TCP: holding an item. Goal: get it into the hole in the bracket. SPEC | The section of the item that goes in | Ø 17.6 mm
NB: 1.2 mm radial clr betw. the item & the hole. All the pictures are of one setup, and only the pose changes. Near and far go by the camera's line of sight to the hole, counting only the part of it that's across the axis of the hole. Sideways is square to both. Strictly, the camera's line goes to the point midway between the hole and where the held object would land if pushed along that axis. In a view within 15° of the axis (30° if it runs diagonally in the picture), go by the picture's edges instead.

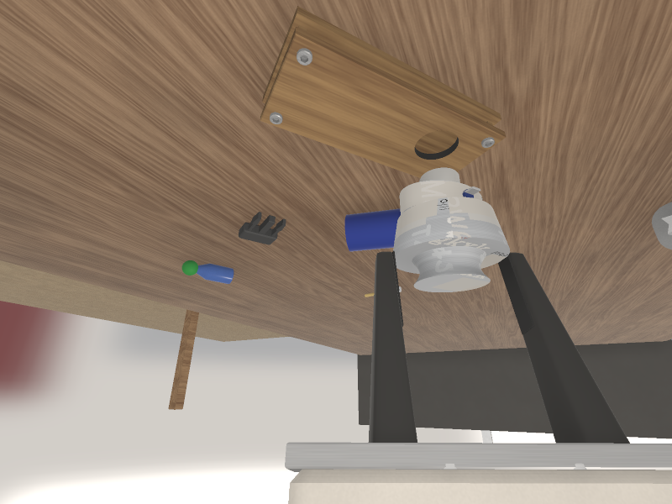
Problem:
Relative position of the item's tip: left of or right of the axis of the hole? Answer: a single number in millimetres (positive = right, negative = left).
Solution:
-0.9
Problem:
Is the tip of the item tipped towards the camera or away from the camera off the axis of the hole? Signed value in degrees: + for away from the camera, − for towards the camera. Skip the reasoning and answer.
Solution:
-3
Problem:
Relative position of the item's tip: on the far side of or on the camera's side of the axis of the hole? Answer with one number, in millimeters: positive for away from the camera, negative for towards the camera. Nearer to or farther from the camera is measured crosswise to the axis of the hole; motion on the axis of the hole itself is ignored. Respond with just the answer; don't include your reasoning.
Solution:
+2.7

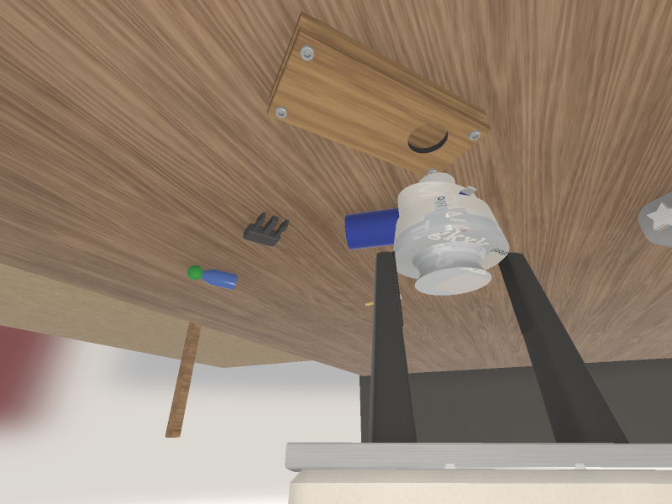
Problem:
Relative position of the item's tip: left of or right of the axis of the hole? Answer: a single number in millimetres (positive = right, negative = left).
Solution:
0.0
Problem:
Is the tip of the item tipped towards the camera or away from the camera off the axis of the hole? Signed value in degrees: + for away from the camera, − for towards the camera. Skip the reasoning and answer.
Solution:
0
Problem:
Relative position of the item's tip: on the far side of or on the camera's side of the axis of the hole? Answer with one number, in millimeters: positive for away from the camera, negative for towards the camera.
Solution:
0.0

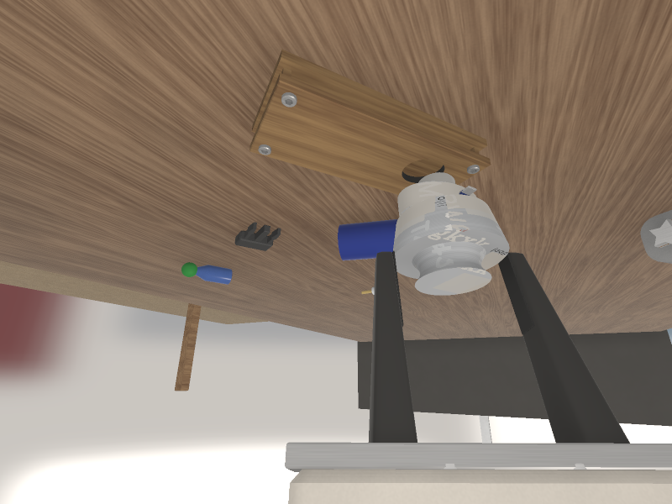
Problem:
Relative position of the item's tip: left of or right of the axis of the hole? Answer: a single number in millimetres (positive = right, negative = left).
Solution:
+5.0
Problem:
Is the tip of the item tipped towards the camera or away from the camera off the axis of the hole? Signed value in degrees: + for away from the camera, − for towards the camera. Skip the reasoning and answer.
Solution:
+7

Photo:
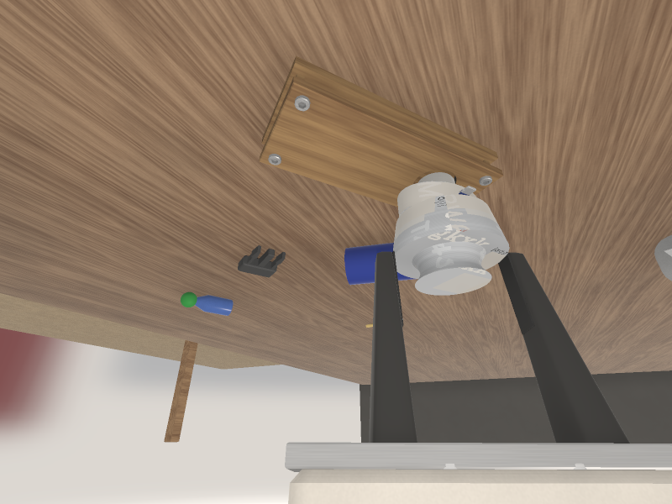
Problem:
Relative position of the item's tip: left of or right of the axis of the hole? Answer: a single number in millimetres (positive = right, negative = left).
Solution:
+0.3
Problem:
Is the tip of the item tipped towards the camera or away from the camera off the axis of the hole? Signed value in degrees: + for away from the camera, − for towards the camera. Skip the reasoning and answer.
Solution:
0

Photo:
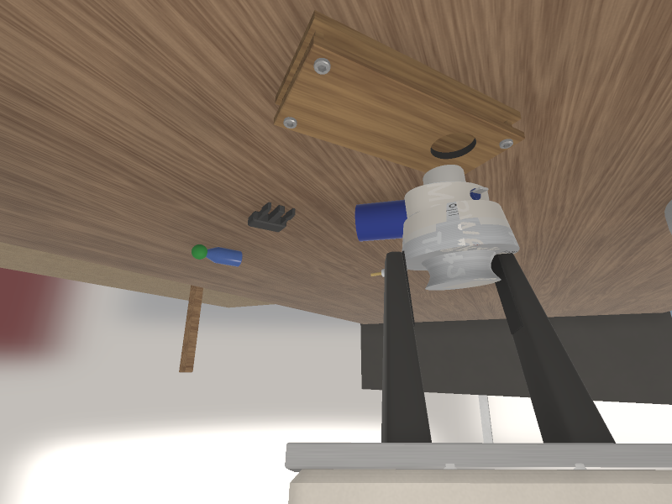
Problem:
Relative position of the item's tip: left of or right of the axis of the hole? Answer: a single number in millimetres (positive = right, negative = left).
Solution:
-5.6
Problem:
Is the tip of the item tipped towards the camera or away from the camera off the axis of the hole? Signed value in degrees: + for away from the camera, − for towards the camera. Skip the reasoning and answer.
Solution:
-5

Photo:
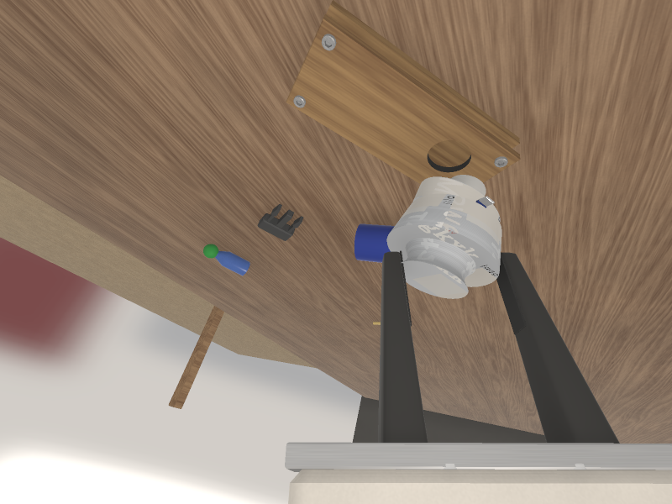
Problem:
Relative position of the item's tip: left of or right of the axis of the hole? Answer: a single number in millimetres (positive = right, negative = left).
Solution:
+9.0
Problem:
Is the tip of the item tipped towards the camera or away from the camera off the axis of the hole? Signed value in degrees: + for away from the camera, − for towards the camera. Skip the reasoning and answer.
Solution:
-3
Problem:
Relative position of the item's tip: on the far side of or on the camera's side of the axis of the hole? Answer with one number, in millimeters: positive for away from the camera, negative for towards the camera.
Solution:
+5.4

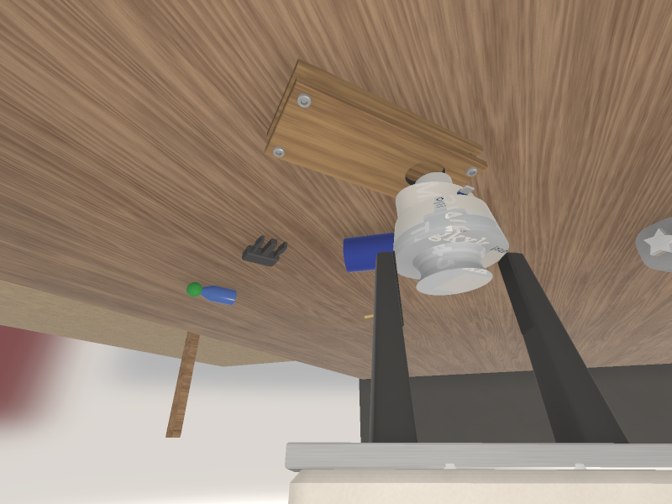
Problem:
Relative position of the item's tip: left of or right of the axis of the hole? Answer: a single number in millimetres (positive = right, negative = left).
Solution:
+2.7
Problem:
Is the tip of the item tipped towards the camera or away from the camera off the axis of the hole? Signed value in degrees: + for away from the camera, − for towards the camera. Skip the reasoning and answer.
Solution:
-1
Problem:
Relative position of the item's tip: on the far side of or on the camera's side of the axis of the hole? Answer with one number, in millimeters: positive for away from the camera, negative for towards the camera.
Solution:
-9.0
